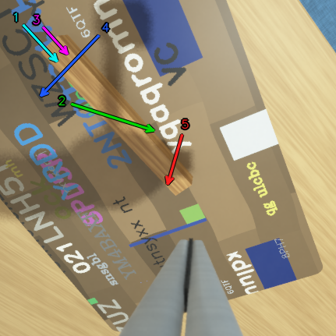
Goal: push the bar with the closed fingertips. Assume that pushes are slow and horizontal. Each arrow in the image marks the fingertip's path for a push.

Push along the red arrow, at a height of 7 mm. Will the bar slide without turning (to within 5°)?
No
